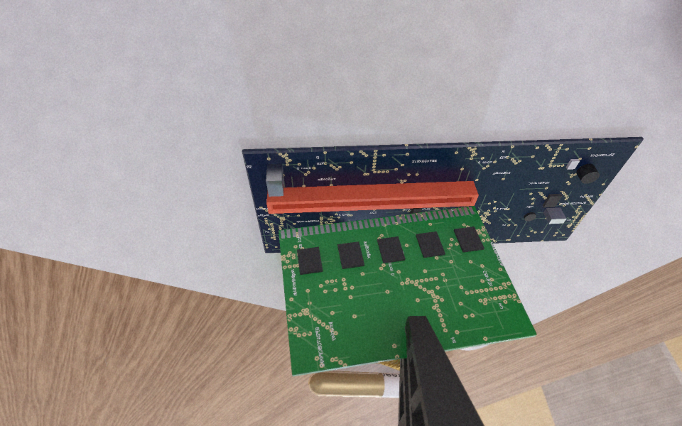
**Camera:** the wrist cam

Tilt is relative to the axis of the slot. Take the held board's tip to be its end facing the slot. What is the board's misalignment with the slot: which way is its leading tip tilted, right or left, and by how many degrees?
Left, 6 degrees
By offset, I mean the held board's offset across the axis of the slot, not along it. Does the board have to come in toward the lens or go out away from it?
in
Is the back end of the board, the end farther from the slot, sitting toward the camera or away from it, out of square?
Away from it
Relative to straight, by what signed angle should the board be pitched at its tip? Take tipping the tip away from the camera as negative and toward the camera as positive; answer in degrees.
-2°
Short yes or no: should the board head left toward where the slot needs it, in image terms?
Yes
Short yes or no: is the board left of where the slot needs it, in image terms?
No
